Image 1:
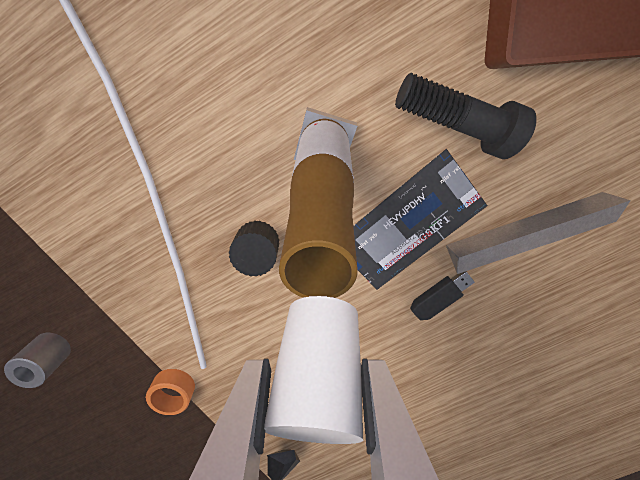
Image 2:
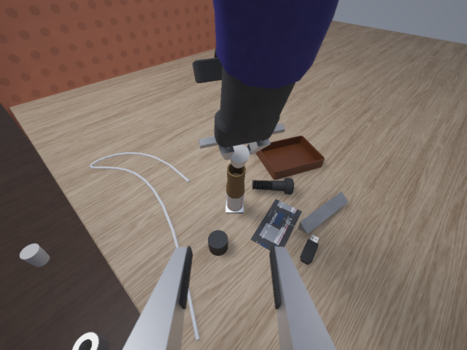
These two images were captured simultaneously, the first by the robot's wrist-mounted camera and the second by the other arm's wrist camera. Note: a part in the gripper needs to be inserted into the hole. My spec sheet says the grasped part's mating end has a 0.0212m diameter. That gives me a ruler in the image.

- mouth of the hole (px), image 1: x=318, y=273
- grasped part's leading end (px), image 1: x=323, y=312
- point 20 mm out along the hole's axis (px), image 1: x=315, y=321
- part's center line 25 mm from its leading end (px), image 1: x=314, y=411
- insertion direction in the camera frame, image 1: [0.03, -0.58, 0.81]
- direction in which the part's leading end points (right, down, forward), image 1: [0.09, -0.79, 0.60]
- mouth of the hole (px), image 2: x=236, y=168
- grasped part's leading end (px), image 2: x=238, y=160
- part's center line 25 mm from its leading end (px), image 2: x=239, y=154
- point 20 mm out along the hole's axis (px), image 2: x=236, y=160
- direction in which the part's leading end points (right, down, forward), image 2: [-0.04, 0.25, 0.97]
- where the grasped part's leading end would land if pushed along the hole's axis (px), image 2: x=237, y=168
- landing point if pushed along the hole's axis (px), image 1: x=324, y=272
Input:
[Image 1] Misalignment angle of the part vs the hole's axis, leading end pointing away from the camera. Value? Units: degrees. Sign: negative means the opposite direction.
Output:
-17
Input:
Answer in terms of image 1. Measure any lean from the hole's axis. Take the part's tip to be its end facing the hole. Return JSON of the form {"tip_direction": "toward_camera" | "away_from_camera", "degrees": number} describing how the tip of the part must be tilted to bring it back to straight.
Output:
{"tip_direction": "away_from_camera", "degrees": 17}
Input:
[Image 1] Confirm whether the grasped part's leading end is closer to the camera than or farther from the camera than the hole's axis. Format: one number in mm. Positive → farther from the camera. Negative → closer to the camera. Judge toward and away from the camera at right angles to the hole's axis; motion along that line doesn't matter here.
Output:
-0.6
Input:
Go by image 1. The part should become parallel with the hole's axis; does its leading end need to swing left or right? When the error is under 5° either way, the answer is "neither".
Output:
neither
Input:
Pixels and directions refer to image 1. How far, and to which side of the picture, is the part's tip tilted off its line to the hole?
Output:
3° to the right
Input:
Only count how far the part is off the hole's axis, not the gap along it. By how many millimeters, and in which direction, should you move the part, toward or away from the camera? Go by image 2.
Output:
1.2 mm toward the camera
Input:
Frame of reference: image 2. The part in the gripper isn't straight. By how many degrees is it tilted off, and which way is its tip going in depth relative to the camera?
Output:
17°, tip away from the camera
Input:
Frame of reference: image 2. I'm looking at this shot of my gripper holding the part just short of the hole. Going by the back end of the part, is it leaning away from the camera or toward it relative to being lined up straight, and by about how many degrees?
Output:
Toward the camera, 17°
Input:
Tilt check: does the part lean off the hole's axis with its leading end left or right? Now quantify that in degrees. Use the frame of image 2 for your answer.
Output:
left, 2°
